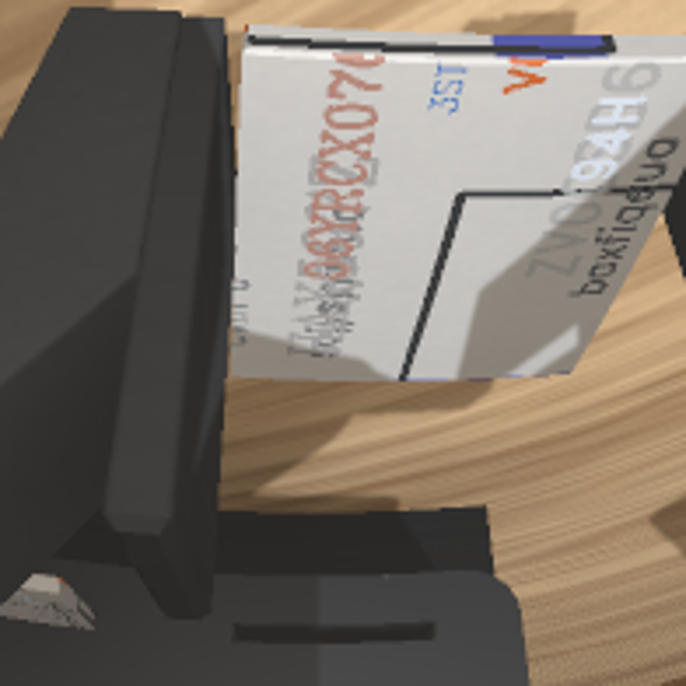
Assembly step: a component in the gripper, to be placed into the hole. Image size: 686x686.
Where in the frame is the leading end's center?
(404, 370)
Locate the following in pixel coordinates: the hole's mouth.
(334, 634)
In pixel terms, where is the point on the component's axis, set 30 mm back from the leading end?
(493, 76)
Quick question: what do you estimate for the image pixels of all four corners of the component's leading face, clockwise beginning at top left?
(232, 352), (565, 351), (570, 374), (230, 377)
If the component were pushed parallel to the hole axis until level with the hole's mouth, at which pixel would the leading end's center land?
(363, 587)
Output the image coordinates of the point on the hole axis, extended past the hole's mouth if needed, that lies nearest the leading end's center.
(353, 455)
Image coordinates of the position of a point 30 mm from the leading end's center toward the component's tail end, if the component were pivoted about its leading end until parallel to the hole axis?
(447, 76)
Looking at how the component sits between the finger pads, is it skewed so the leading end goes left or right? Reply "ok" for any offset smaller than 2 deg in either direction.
left
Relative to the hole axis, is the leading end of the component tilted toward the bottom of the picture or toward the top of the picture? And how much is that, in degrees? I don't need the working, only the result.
0 deg
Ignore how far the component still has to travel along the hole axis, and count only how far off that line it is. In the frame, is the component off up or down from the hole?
up
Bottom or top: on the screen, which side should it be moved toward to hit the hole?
bottom
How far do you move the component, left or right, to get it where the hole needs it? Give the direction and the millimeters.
4 mm left
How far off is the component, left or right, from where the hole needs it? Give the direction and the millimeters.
4 mm right
